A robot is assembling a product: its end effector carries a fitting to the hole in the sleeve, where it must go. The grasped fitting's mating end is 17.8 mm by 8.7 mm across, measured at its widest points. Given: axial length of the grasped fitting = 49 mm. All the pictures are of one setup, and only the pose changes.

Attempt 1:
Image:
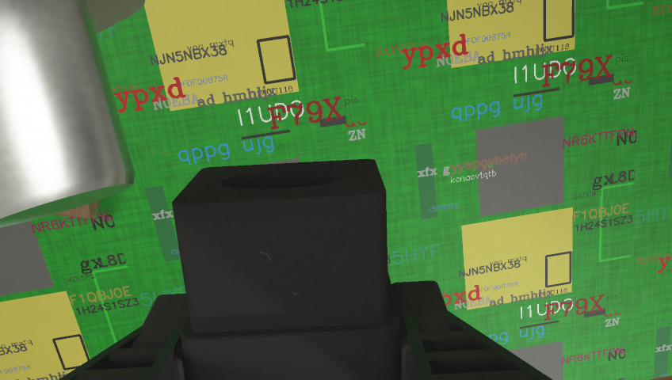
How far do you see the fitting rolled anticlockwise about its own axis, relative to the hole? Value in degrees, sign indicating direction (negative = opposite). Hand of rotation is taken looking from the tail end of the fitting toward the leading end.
-21
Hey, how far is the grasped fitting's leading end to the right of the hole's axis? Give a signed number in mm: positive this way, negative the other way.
-24.2
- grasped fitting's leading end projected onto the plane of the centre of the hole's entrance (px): [69, 266]
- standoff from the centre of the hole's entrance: 5.8 mm

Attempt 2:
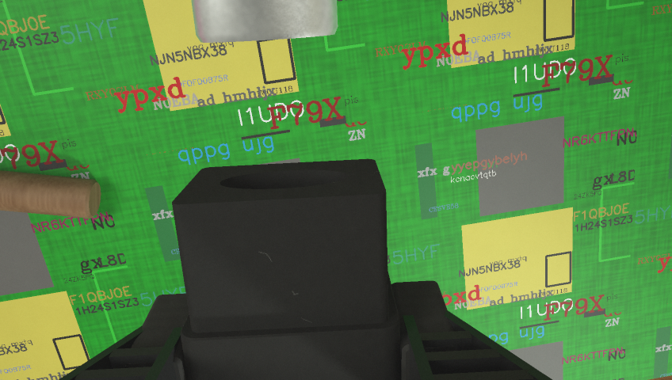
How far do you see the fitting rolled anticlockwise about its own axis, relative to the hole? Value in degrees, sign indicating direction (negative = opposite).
13
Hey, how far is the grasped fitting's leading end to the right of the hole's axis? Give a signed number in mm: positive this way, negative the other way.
-0.4
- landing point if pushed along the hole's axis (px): [281, 182]
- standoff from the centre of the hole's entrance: 19.1 mm

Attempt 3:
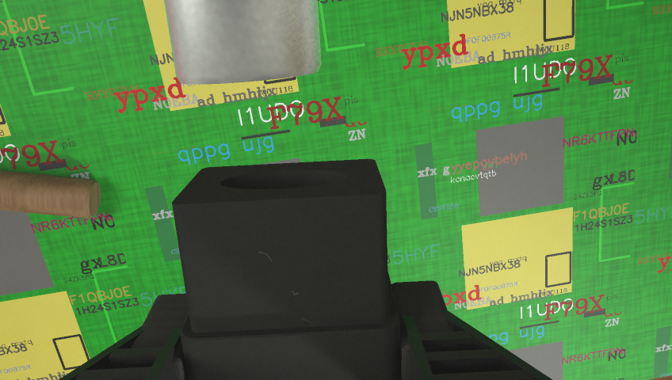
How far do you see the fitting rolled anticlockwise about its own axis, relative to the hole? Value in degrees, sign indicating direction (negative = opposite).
15
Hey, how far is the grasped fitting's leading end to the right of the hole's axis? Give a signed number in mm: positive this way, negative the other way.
-3.0
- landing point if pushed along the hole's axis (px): [262, 189]
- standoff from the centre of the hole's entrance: 14.7 mm

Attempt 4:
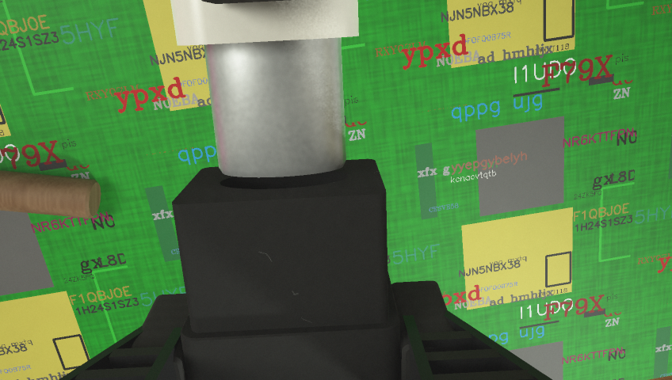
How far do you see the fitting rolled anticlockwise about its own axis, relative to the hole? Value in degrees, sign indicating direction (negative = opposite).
0
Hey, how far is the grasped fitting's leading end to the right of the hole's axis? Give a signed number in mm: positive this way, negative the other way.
0.0
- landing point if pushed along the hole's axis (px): [284, 178]
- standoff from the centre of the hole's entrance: 1.5 mm

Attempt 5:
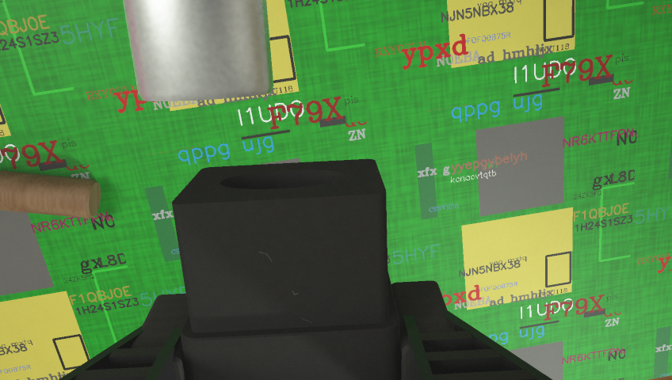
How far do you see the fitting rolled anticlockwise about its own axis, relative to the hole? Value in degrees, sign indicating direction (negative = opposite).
1
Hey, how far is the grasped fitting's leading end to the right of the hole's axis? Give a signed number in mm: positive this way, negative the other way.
-9.1
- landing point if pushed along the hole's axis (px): [218, 183]
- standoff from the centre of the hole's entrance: 12.1 mm

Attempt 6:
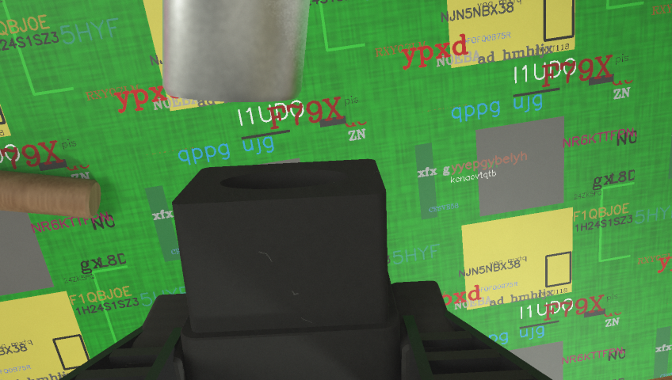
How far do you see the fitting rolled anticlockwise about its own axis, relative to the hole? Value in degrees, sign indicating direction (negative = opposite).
30
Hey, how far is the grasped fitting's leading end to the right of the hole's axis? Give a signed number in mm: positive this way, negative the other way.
-5.2
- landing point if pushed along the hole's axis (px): [246, 190]
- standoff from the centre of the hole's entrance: 12.6 mm

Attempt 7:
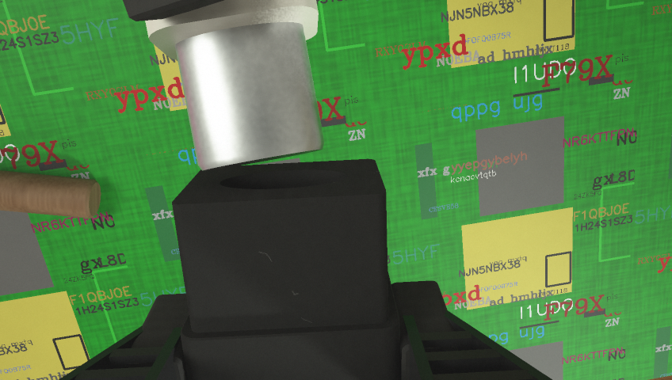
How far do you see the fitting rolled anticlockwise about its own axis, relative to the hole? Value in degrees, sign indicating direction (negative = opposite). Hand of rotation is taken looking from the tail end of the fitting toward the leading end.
4
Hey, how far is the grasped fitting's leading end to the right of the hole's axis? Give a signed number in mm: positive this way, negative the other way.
-2.7
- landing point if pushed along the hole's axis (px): [264, 179]
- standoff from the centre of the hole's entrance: 2.9 mm

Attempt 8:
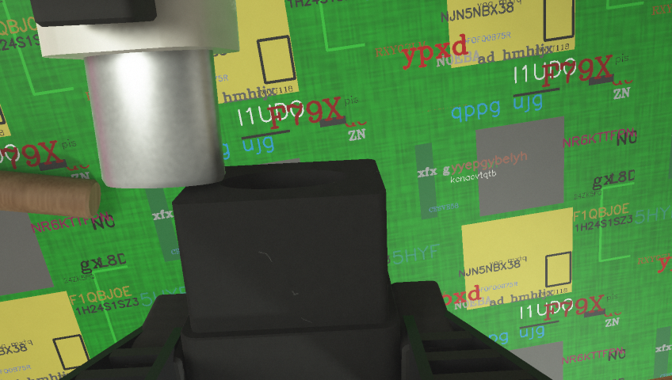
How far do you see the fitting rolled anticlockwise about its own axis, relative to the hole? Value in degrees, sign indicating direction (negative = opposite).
-9
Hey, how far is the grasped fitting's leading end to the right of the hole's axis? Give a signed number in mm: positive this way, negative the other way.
-16.4
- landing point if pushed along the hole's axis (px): [164, 185]
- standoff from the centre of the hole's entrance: 0.6 mm
